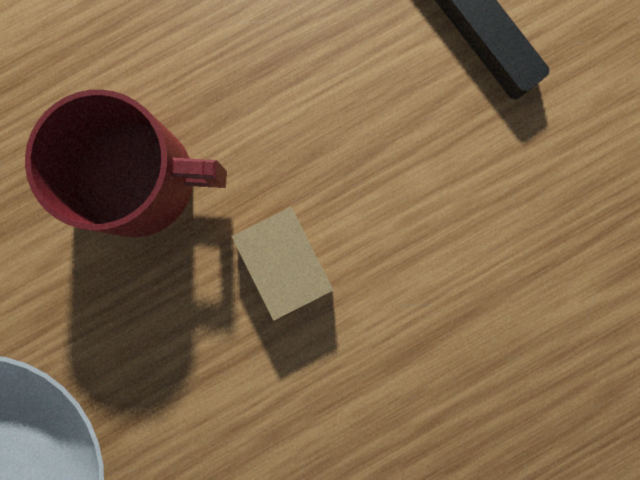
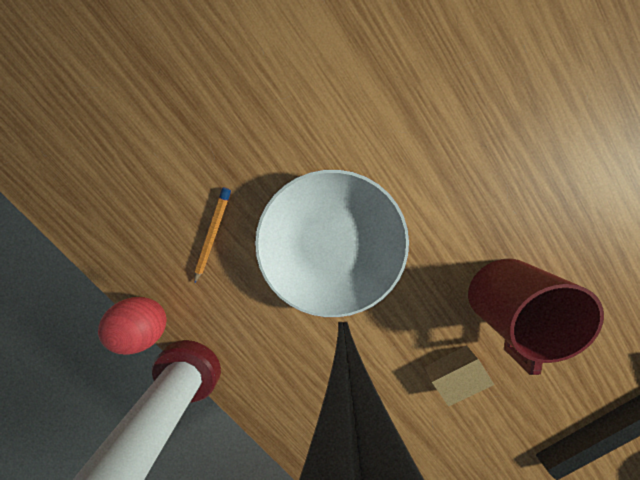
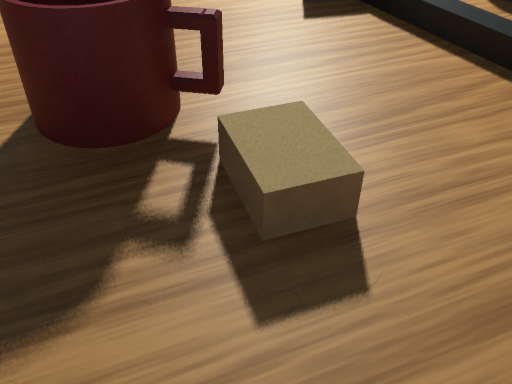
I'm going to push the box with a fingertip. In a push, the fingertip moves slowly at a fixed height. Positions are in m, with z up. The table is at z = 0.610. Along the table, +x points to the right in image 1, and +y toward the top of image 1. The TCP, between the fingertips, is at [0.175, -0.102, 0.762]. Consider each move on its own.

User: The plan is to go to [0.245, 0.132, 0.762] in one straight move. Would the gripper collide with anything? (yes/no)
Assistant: no

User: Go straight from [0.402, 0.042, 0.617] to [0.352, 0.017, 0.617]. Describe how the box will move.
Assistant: It slides, and turns clockwise by about 55° (seen from above).

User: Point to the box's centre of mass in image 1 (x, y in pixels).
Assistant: [283, 263]
